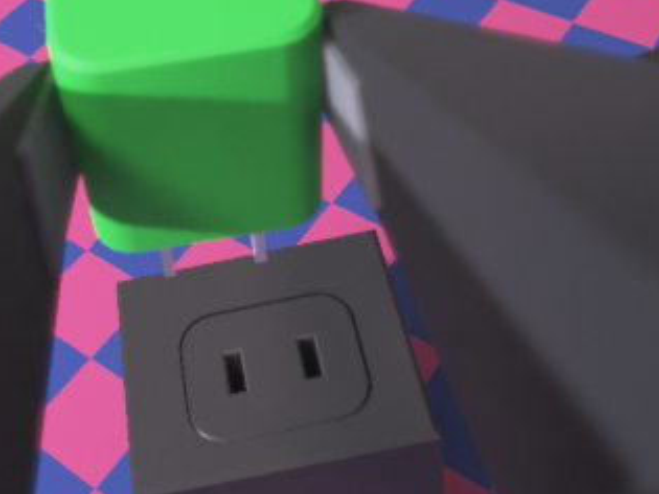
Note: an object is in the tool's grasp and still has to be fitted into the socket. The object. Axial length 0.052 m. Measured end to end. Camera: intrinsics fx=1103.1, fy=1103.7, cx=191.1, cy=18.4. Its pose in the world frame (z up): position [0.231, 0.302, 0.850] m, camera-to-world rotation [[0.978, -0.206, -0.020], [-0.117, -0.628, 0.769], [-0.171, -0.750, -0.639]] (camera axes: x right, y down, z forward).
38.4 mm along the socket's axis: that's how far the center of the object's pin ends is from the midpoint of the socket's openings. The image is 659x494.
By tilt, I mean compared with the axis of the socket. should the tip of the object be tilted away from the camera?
no

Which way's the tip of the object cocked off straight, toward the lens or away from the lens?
Away

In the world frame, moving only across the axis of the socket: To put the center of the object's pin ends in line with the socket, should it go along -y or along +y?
+y

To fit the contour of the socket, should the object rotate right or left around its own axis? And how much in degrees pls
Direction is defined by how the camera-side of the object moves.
0°

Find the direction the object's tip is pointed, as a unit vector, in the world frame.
[-0.07, 0.07, -0.99]

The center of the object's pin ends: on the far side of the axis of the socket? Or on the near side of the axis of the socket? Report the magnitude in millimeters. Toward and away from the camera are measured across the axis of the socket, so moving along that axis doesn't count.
Near side, 5.0 mm

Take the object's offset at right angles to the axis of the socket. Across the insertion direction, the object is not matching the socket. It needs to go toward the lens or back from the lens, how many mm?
Back from the lens, 5.0 mm.

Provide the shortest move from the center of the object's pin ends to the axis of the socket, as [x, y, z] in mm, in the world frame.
[4.6, 5.2, 0.0]

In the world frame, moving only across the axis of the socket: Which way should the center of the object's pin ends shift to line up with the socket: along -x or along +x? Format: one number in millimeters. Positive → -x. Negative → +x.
-4.6

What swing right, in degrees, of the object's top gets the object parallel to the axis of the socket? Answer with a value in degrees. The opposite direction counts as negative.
-4

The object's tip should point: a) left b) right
b

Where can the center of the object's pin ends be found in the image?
(213, 251)

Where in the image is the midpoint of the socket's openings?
(272, 363)

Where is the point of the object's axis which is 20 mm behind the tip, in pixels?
(201, 162)

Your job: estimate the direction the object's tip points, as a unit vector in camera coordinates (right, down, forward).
[0.09, 0.72, 0.69]

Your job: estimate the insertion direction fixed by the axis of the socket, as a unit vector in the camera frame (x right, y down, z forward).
[0.17, 0.75, 0.64]

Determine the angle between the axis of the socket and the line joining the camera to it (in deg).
33°

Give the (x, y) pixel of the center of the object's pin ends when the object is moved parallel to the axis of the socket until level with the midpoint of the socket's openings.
(250, 397)
